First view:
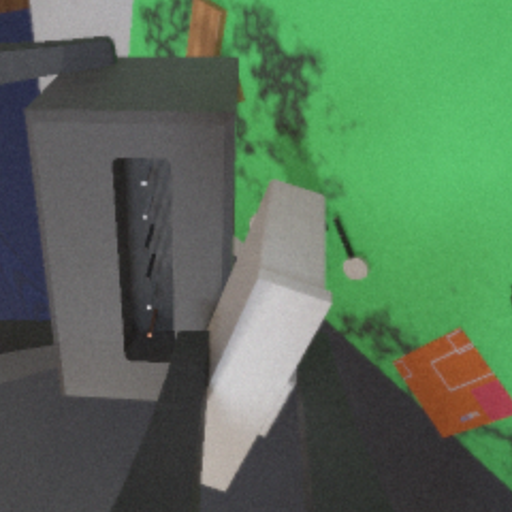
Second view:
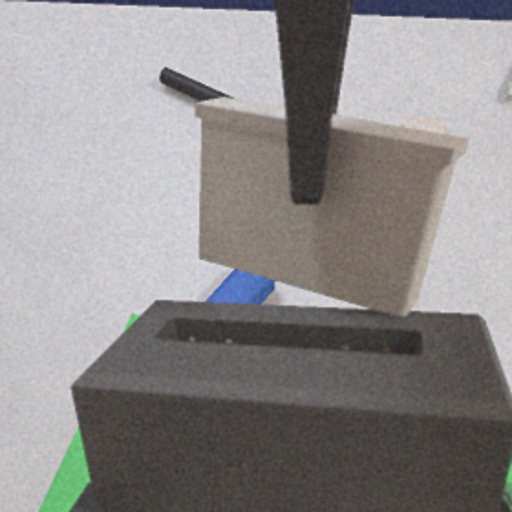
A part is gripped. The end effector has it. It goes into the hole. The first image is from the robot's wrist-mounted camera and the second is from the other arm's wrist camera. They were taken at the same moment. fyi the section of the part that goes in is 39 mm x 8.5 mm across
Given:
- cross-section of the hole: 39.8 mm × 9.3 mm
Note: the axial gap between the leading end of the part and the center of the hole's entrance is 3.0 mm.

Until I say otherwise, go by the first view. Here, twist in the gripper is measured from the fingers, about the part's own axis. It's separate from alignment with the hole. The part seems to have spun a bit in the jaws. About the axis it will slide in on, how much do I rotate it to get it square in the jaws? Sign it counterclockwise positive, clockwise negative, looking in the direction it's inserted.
19°

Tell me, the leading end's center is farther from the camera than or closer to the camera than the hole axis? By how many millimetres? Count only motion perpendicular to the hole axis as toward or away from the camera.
1.8 mm closer

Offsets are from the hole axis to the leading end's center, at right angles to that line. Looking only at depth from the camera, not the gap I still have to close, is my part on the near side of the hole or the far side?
It's on the near side.

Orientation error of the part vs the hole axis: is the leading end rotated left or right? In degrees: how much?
4° right

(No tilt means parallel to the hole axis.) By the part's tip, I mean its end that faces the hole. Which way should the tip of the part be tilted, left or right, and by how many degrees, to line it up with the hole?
Left, 4 degrees

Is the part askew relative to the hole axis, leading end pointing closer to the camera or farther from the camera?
closer

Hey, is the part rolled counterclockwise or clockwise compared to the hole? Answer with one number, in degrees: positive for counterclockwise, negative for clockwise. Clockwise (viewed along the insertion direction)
-17
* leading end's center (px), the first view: x=254, y=283
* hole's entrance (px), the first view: x=145, y=268
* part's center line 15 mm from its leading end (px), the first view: x=246, y=347
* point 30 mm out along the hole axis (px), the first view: x=114, y=386
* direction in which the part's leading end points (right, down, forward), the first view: [0.18, -0.57, 0.80]
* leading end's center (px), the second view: x=303, y=278
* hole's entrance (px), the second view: x=286, y=335
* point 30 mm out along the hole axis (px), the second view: x=288, y=109
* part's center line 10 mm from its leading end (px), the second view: x=311, y=221
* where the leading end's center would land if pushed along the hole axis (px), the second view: x=302, y=295
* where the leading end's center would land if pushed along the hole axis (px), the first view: x=254, y=273

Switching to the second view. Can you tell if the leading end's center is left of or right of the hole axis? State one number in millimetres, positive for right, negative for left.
2.6

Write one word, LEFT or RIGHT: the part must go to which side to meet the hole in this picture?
LEFT
